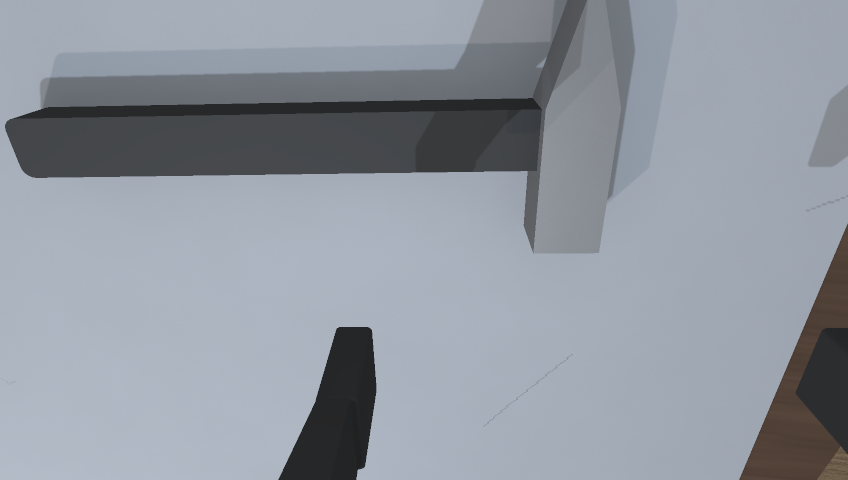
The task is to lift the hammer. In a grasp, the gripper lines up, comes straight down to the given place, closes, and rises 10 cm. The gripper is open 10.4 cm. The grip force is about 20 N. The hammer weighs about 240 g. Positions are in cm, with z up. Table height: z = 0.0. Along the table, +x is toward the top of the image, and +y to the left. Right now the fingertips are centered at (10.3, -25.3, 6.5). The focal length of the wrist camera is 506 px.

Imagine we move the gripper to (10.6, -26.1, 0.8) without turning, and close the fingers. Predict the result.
It's held firmly, and lifts cleanly.
